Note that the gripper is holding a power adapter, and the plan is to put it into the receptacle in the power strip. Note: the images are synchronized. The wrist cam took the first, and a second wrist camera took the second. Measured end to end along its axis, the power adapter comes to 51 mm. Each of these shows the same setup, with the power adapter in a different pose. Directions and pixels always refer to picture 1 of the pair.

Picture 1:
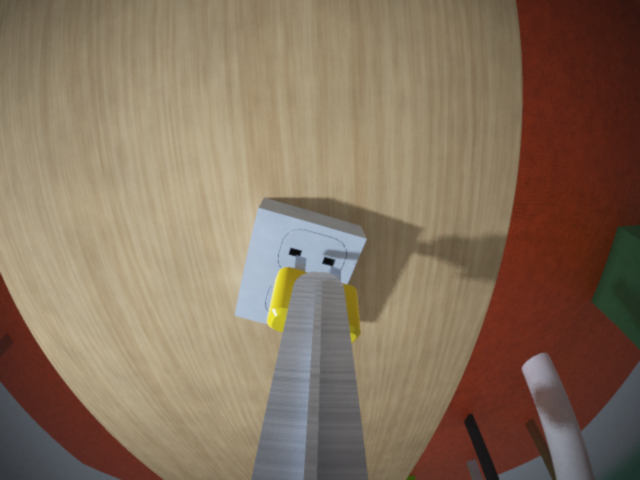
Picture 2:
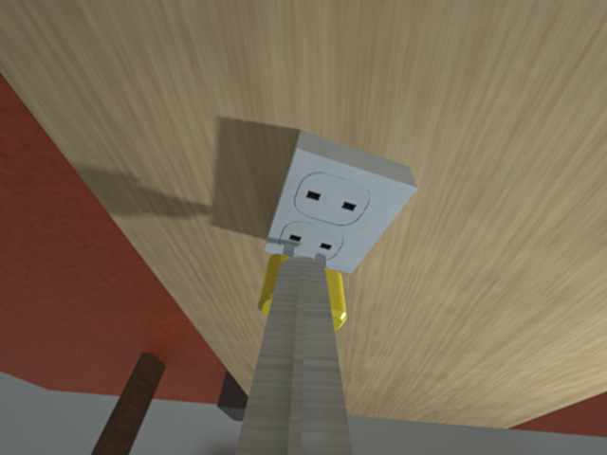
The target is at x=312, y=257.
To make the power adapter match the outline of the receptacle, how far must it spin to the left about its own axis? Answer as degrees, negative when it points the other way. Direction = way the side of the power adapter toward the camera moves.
+3
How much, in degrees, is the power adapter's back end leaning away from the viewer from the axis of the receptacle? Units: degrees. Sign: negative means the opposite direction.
+10
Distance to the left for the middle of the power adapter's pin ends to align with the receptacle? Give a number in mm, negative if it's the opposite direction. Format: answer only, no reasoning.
+3

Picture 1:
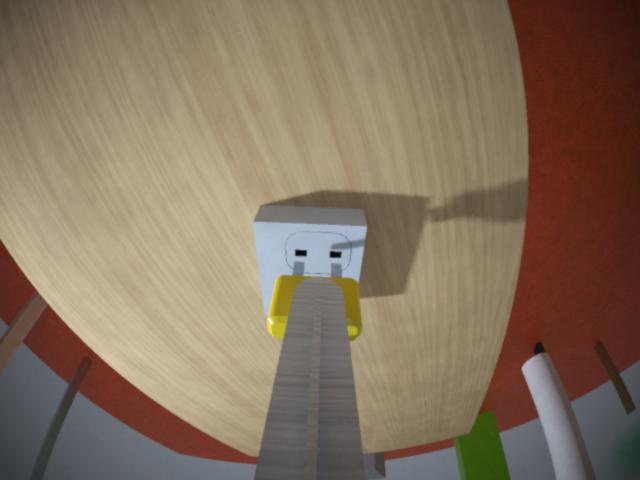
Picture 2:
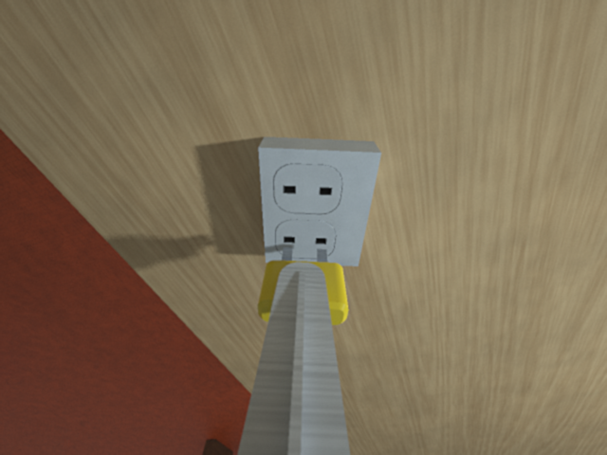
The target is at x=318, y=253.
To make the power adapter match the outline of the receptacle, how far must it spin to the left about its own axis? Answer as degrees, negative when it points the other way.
0
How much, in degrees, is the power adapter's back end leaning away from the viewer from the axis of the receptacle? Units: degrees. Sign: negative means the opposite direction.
0
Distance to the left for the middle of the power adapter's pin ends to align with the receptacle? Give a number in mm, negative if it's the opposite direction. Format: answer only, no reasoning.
0

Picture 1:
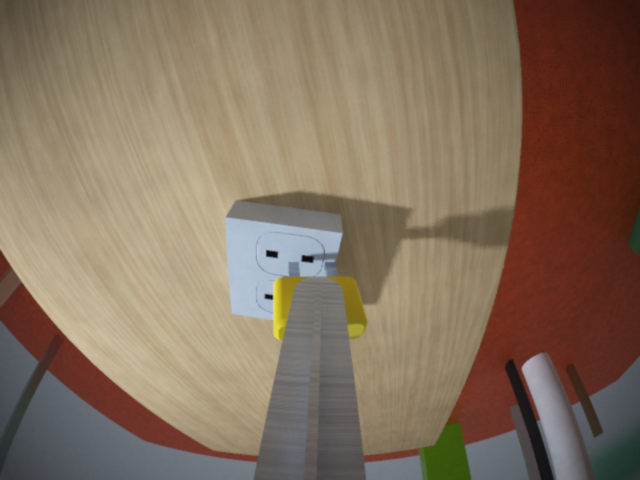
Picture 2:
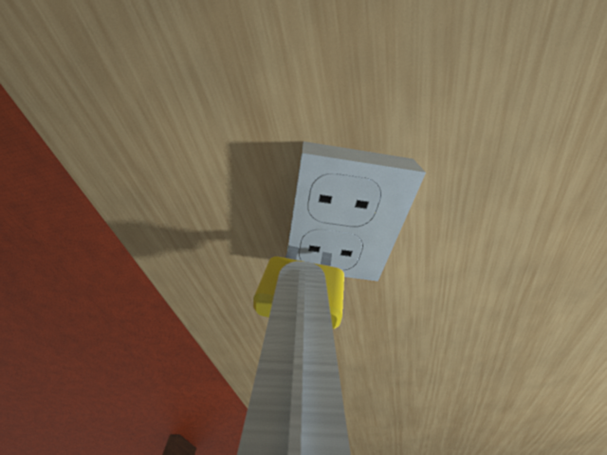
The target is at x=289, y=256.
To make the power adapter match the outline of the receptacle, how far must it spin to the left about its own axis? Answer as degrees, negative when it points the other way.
-3
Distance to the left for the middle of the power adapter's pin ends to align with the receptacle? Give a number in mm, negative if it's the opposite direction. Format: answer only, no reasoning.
+14

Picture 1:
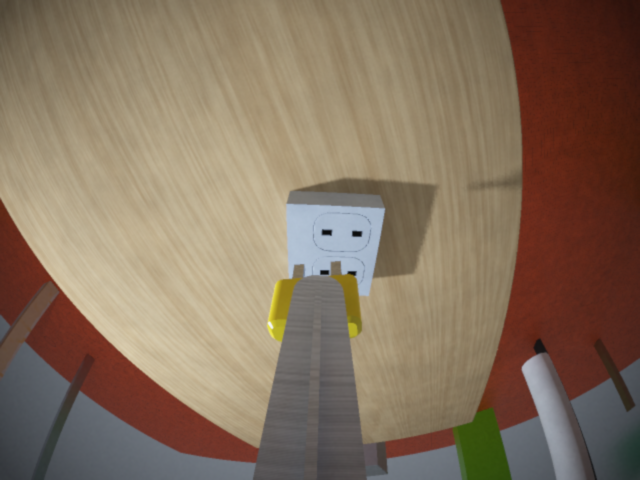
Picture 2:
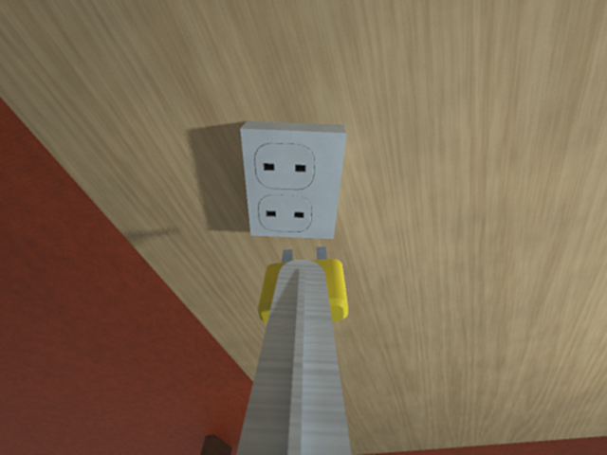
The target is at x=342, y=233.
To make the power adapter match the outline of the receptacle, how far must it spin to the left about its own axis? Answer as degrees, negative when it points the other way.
-9
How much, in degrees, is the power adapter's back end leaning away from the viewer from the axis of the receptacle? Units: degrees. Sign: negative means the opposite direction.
0
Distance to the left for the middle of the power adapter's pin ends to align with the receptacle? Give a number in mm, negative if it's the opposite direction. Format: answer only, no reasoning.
-16
